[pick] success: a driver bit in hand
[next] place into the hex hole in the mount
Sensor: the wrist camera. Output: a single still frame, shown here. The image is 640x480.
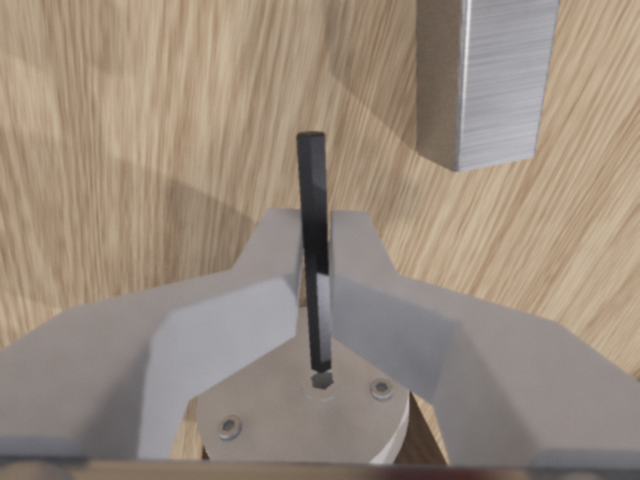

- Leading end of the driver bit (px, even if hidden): [321, 365]
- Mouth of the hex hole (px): [322, 379]
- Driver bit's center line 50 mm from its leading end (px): [313, 201]
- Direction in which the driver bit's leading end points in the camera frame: [0.04, 0.90, 0.43]
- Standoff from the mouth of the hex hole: 9.9 mm
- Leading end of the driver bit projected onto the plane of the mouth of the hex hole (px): [325, 388]
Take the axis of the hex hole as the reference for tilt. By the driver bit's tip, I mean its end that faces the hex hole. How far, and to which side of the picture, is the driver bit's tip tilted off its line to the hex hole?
5.7° to the left
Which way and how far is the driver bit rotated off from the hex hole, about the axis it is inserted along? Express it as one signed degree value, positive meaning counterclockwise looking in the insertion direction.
-10.3°
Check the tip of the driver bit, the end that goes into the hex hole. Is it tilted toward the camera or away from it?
Toward the camera
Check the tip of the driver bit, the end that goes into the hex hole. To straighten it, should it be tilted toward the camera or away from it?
Away from it
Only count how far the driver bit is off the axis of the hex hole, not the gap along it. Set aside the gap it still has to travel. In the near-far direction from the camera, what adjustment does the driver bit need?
Move it farther from the camera.
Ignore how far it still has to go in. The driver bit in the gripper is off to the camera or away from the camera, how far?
To the camera, 3.5 mm.
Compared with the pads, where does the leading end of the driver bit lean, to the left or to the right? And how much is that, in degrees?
Right, 3.9°
